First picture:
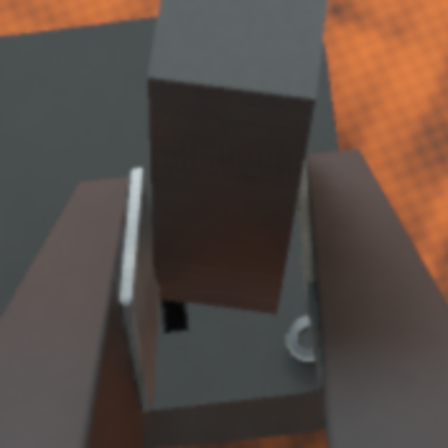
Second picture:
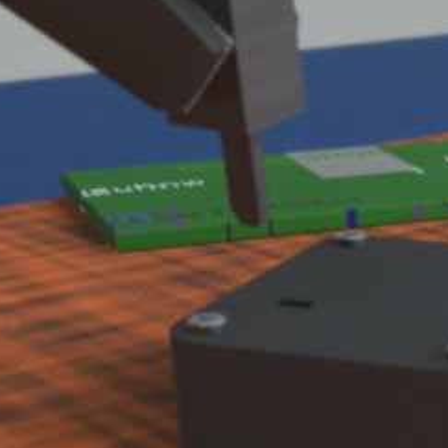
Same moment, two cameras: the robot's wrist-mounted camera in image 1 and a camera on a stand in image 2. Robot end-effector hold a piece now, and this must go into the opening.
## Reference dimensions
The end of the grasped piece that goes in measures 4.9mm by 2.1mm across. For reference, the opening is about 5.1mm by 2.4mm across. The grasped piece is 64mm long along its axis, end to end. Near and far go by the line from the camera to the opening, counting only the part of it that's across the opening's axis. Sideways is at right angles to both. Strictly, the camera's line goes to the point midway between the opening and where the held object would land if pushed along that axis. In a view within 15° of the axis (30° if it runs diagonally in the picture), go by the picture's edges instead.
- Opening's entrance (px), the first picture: [174, 308]
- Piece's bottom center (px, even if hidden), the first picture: [220, 289]
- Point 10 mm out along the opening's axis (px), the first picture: [161, 281]
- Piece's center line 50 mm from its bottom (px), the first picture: [236, 89]
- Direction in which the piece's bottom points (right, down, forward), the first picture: [-0.03, 0.39, 0.92]
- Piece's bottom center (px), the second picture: [252, 225]
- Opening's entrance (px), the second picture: [294, 303]
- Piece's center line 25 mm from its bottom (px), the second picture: [225, 29]
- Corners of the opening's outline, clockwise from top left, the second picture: [273, 303], [280, 299], [314, 302], [307, 307]
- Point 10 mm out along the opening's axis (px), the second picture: [290, 230]
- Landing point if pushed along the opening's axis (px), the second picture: [258, 314]
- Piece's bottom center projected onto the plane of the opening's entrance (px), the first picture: [232, 322]
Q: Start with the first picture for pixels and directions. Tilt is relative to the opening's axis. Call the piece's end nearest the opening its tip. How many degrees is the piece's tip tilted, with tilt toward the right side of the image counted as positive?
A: -7°
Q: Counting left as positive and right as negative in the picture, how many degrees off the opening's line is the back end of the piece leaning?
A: -7°
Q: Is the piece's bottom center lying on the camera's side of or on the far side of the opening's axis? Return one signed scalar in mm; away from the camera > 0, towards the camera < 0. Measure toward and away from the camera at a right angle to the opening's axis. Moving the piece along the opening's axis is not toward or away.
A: -4.0
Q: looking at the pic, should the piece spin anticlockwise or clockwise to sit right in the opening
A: anticlockwise
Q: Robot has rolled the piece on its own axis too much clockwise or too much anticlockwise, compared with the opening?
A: clockwise
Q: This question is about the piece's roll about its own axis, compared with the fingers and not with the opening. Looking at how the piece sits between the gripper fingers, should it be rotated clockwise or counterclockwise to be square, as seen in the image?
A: Counterclockwise
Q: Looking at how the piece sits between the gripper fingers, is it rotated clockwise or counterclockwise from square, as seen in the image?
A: Clockwise
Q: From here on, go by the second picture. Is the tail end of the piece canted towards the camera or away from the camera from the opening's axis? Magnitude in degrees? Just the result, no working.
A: Towards, 7°
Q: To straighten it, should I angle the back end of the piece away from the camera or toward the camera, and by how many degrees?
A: Away from the camera, 7 degrees
